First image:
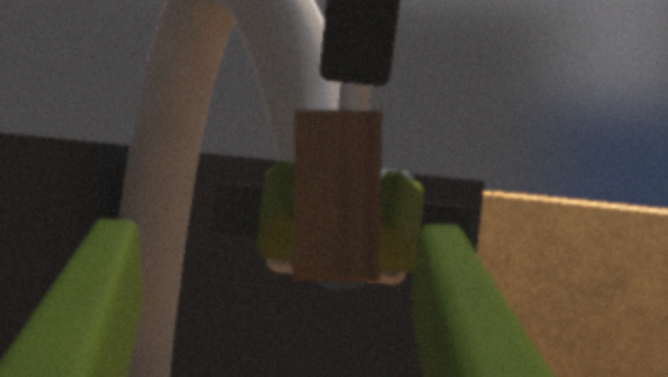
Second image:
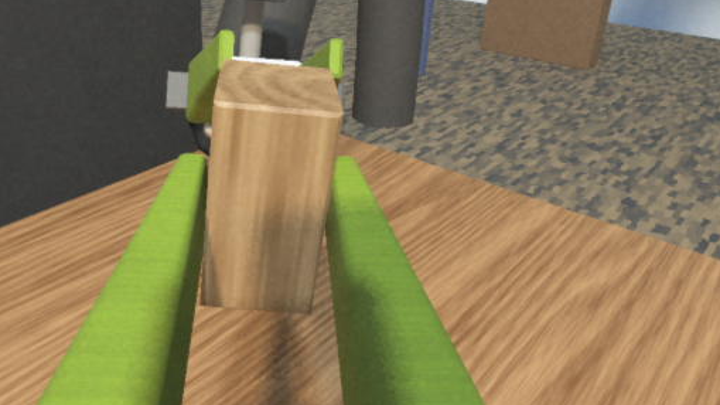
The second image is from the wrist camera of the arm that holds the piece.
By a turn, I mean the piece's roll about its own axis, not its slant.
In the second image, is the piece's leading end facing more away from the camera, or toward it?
away
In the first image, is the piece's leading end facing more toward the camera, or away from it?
toward
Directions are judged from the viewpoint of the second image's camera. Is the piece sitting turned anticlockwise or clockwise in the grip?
clockwise
